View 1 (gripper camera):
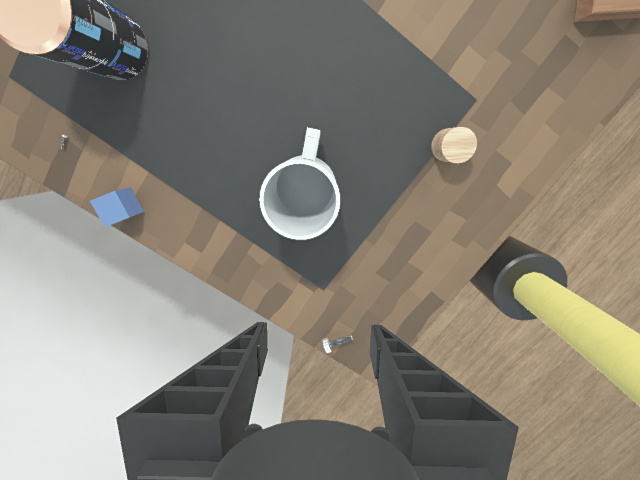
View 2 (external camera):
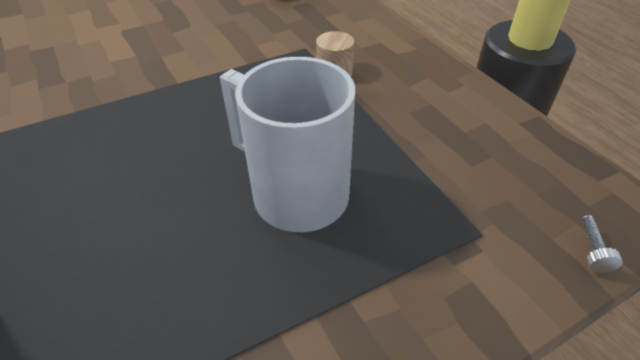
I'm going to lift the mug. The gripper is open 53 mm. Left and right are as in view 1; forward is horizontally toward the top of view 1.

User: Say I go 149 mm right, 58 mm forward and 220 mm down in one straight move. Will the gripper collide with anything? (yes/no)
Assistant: no
